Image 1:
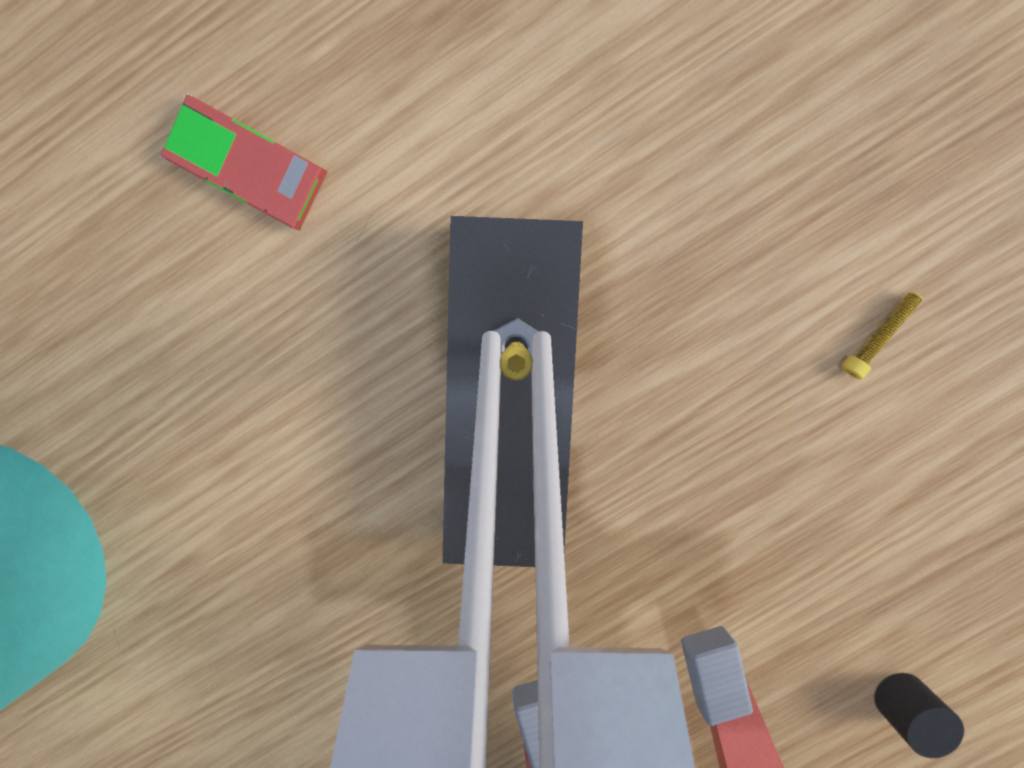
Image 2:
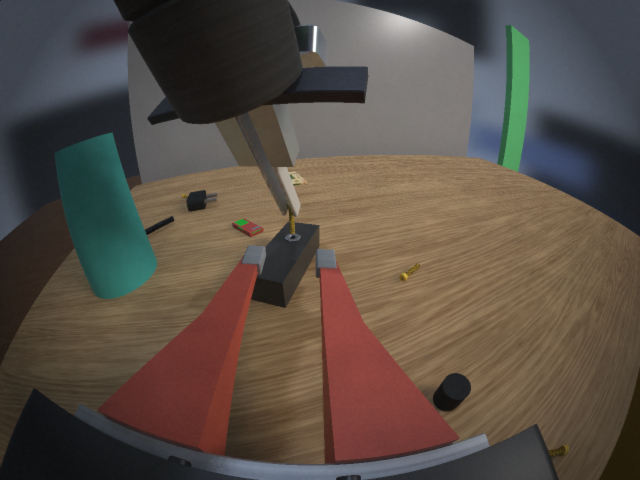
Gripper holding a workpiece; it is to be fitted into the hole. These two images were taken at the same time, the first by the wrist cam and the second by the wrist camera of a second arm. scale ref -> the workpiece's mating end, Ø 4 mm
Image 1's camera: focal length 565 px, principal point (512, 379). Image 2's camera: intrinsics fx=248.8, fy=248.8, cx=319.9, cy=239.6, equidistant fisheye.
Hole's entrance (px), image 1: (516, 348)
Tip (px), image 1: (516, 350)
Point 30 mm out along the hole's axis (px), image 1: (515, 363)
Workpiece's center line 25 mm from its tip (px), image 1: (516, 363)
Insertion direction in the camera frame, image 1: [0.01, -0.14, 0.99]
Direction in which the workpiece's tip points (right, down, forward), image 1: [0.01, -0.14, 0.99]
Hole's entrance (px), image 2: (292, 236)
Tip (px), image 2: (292, 233)
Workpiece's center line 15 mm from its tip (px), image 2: (291, 215)
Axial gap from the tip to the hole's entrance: 4 mm
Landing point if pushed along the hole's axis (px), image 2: (292, 237)
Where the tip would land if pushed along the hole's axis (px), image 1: (516, 348)
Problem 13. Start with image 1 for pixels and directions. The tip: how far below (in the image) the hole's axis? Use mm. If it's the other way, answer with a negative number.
0
